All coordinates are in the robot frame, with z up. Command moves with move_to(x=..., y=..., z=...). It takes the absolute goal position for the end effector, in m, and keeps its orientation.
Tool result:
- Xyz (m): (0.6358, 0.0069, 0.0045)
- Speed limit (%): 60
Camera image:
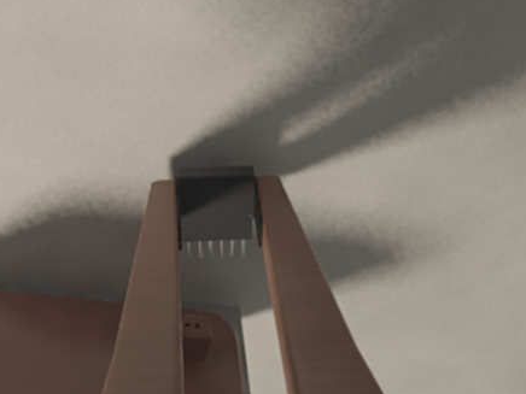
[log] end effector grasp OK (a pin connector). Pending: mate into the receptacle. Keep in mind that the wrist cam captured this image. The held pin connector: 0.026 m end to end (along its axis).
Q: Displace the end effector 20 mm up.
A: move_to(x=0.6358, y=0.0069, z=0.0245)
